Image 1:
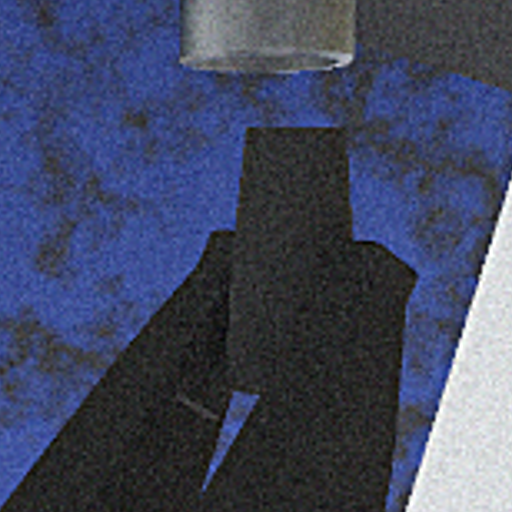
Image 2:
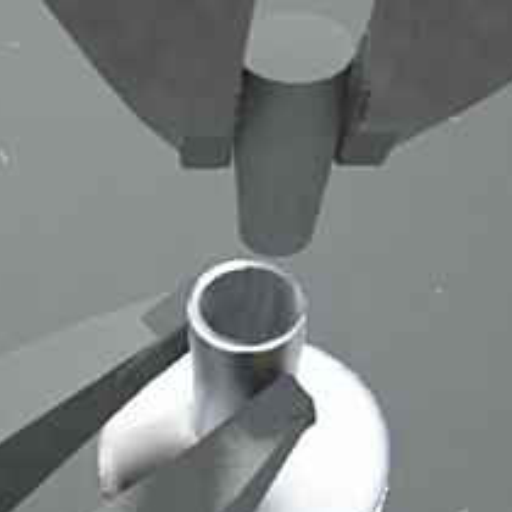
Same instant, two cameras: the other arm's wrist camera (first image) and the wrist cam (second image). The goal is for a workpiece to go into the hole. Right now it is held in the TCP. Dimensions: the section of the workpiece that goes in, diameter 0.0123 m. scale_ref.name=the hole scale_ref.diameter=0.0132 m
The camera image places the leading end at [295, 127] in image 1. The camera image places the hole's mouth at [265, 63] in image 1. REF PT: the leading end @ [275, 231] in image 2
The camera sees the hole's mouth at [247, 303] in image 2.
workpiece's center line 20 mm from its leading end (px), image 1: [291, 333]

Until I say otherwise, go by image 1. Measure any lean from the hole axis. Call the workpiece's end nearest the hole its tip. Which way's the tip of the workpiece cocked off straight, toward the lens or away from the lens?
Toward

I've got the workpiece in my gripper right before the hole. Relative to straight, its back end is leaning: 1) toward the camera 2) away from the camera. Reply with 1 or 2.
2
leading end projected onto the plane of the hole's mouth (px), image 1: [297, 72]

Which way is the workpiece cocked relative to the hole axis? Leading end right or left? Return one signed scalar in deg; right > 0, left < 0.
0
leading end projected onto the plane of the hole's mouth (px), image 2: [274, 259]
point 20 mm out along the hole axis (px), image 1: [260, 286]
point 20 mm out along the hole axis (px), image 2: [250, 180]
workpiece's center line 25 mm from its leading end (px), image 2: [294, 49]

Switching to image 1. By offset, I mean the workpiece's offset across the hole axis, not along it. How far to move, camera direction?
8.0 mm toward the camera.
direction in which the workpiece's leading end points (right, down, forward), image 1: [-0.01, -0.96, -0.28]

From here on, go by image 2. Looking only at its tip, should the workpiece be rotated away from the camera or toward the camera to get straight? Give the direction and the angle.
Away from the camera, 3°

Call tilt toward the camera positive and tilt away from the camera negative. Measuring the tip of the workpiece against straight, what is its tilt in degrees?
+3°
